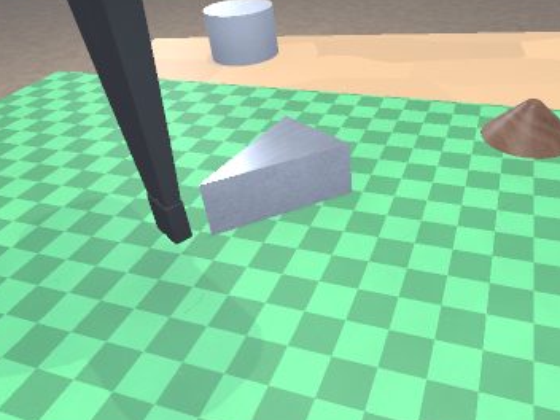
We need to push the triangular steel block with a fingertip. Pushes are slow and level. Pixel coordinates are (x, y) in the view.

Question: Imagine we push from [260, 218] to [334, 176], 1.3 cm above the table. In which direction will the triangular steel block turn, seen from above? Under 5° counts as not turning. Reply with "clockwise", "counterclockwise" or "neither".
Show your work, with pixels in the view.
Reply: In the view, it goes mostly right.
The center of mass is at [284, 170].
The push's line passes below the center of mass.
Pushing right, below the center of mass, turns it counterclockwise.
Answer: counterclockwise
